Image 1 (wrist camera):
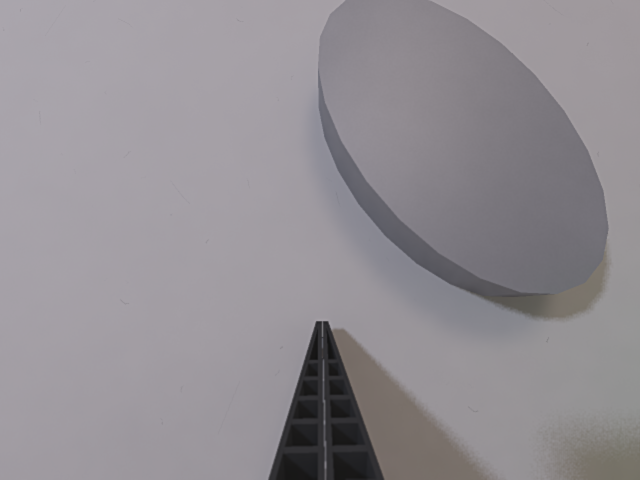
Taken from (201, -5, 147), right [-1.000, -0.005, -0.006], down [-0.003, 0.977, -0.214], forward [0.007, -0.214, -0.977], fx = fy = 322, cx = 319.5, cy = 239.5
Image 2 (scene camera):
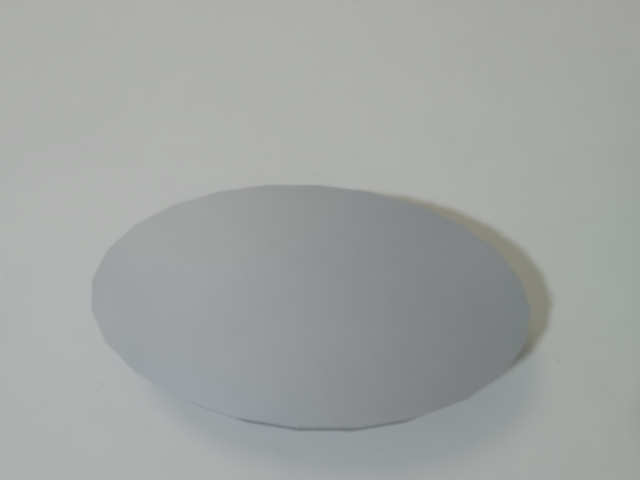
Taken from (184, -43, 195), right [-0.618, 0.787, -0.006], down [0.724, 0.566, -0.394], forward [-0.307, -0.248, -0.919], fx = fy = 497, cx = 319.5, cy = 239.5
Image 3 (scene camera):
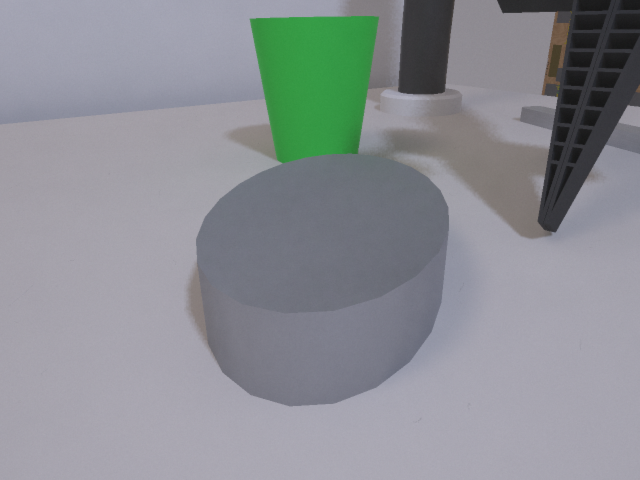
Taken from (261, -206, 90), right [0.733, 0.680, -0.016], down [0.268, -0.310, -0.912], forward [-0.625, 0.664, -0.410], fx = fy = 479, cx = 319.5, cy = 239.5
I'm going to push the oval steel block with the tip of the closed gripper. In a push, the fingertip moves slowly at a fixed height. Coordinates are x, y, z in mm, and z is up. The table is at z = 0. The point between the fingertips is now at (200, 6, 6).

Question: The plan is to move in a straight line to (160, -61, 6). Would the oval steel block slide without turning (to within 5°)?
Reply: Yes.

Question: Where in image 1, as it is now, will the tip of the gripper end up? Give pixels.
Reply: (409, 188)

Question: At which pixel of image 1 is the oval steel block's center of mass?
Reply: (441, 143)

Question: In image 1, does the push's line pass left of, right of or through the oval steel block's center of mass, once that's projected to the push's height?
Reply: Through it

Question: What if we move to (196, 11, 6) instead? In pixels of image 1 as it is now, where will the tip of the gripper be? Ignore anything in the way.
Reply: (332, 348)
